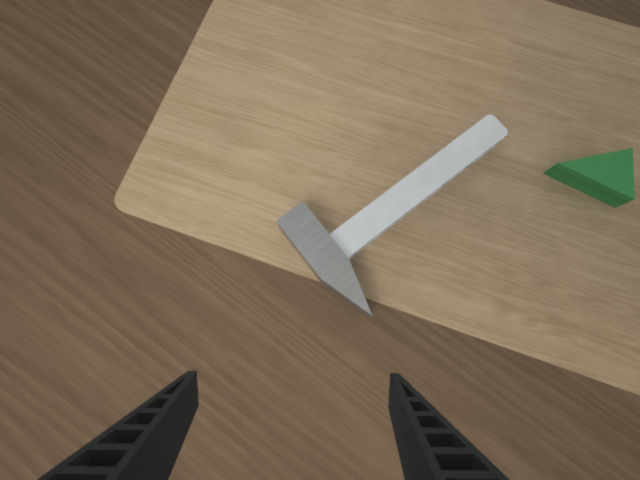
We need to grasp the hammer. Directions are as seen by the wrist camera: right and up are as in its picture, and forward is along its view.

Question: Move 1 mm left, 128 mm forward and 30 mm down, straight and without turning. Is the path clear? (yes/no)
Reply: yes
